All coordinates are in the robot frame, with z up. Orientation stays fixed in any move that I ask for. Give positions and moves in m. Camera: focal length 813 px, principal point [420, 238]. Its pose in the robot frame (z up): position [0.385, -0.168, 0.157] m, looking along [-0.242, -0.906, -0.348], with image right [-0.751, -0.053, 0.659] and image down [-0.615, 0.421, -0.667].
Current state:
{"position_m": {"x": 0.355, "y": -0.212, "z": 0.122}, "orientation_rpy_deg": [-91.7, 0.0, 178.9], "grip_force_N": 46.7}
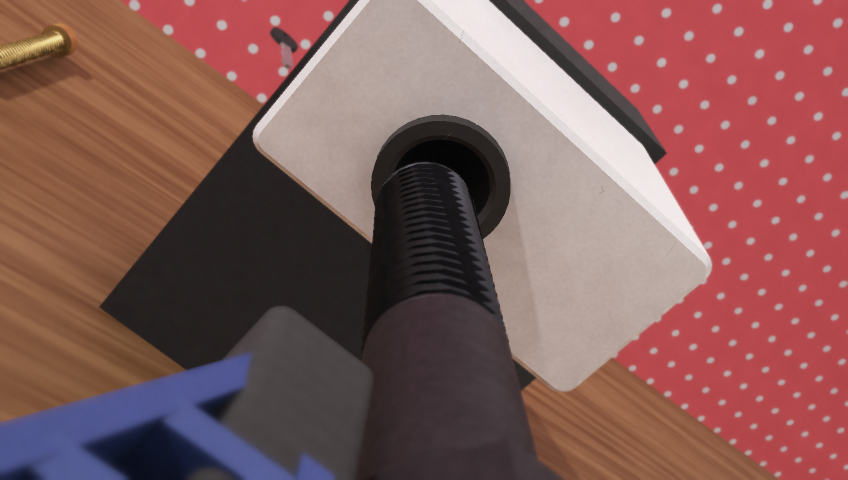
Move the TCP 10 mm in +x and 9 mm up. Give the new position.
{"x": 0.365, "y": -0.212, "z": 0.131}
